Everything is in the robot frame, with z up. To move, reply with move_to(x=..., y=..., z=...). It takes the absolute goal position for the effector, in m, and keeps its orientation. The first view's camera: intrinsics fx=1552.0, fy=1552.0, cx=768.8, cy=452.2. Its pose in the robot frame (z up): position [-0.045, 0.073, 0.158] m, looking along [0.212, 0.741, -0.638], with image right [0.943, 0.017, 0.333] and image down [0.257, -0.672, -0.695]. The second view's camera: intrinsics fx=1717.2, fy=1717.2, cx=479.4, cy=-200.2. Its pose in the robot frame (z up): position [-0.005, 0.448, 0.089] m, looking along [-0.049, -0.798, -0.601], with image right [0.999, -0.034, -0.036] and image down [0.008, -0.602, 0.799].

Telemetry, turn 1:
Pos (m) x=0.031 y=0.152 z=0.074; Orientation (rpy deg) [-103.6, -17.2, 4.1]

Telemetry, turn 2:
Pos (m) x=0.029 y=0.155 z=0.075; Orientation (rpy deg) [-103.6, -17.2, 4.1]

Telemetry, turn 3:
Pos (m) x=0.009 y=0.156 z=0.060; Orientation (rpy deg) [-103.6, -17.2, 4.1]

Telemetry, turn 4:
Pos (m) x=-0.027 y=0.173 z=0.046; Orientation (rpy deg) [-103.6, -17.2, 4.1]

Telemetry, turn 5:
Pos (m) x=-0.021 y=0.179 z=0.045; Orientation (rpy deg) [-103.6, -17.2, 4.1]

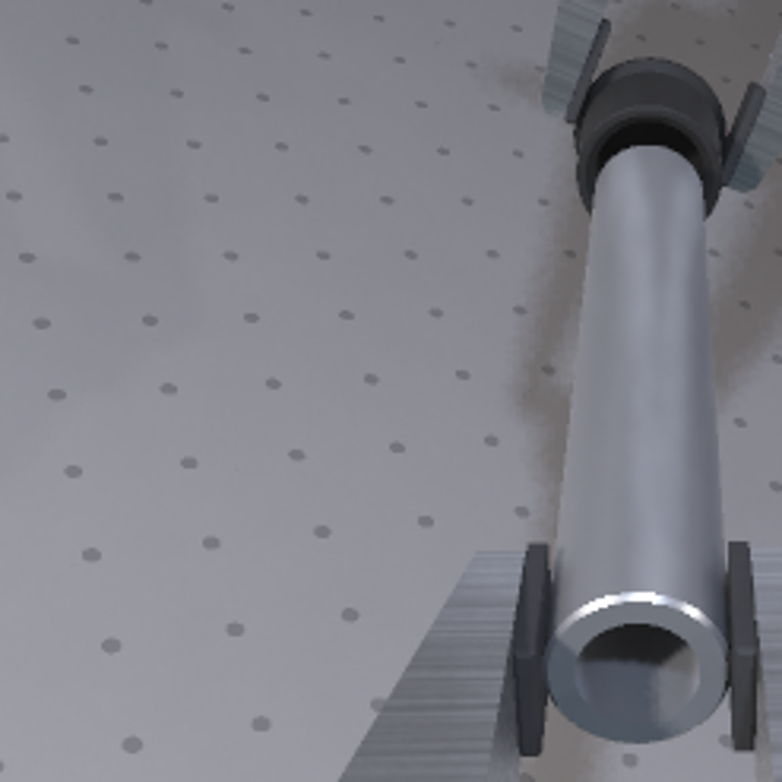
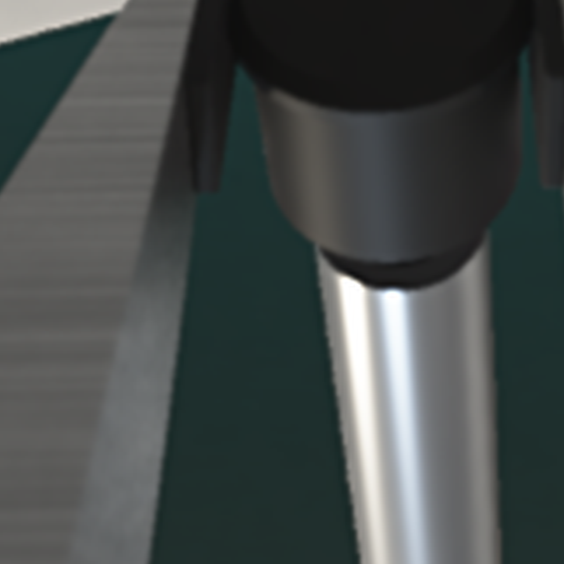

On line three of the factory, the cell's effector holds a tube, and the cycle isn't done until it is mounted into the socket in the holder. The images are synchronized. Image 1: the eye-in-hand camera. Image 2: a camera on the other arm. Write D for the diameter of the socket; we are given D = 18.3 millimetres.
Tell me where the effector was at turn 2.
x=0.029 y=0.155 z=0.075
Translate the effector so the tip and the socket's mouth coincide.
move_to(x=-0.021, y=0.188, z=0.043)
